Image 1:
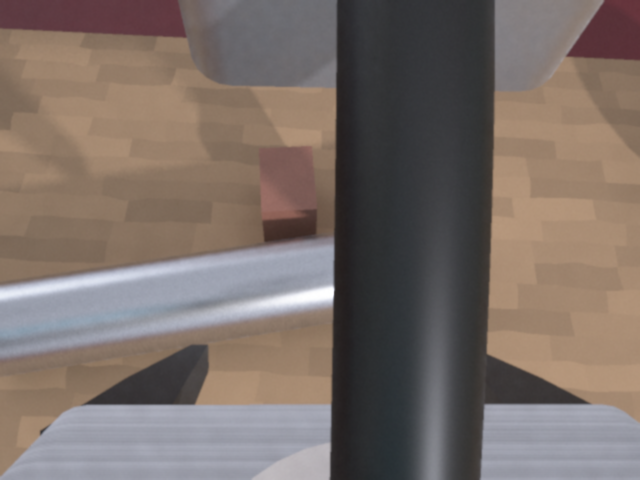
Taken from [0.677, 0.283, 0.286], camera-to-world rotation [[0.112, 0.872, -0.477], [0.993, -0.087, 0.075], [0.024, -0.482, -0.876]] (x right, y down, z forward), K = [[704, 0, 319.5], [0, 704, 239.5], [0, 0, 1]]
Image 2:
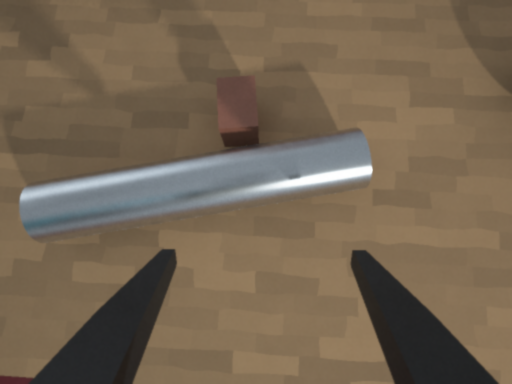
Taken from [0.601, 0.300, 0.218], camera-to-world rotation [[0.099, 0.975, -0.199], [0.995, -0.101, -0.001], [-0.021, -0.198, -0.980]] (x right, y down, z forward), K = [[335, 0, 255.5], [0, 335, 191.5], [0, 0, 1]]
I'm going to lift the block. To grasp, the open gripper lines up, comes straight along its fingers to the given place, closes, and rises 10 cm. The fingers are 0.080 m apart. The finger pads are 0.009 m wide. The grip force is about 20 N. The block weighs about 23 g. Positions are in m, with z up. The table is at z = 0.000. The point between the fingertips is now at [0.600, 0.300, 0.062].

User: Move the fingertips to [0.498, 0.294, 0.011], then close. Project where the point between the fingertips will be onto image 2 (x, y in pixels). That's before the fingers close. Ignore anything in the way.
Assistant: [239, 104]

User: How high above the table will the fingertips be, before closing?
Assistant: 0.011 m

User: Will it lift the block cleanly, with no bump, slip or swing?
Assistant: Yes.
